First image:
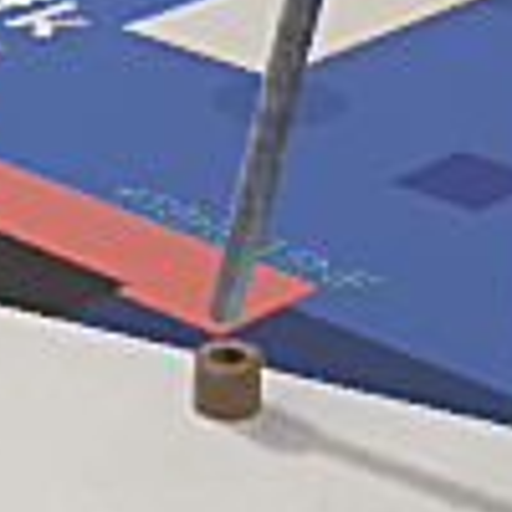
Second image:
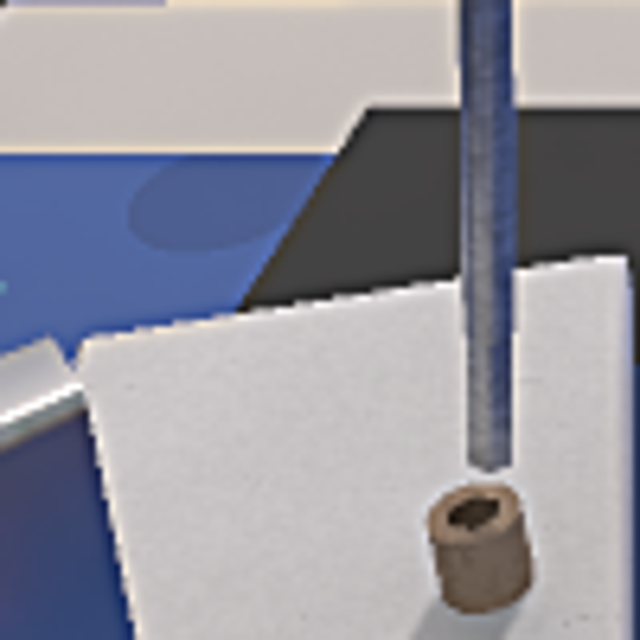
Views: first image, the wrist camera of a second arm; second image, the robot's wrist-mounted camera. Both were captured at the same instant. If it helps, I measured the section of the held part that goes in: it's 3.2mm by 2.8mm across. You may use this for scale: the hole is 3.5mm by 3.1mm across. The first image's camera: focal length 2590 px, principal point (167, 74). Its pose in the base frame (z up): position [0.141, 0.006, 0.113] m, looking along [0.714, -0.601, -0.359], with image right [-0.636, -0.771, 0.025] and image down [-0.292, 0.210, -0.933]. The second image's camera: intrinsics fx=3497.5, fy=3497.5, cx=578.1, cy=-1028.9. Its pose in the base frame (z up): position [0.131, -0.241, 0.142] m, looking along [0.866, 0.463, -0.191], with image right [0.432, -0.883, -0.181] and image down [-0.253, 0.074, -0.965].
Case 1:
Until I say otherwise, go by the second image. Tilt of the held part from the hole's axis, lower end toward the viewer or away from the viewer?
Away

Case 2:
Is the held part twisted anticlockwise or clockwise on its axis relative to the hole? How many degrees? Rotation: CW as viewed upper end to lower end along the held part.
Hard to tell from this view: probably between 24° clockwise and 9° anticlockwise. A closer look or another angle would help.

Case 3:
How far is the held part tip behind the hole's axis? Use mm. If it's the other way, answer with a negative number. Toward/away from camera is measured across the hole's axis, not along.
1.1

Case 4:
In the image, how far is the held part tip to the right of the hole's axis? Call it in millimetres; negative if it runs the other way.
1.7

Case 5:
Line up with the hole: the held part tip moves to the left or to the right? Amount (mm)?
1.7 mm left

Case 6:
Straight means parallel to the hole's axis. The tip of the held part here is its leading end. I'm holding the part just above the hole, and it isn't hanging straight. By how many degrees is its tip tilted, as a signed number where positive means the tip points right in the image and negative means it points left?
-9°

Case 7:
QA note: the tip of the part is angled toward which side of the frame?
Left
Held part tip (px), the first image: (222, 318)
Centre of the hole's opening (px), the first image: (228, 355)
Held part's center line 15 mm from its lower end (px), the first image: (262, 158)
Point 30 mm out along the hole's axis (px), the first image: (240, 32)
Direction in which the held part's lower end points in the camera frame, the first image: [-0.23, 0.94, 0.25]
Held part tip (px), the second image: (490, 457)
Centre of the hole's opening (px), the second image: (473, 512)
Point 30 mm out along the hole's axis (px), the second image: (380, 74)
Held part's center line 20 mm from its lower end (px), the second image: (487, 191)
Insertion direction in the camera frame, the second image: [0.18, 0.96, 0.19]
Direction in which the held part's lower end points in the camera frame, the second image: [0.00, 0.94, 0.33]
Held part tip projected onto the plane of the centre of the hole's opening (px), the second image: (498, 495)
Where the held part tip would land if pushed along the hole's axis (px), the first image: (221, 345)
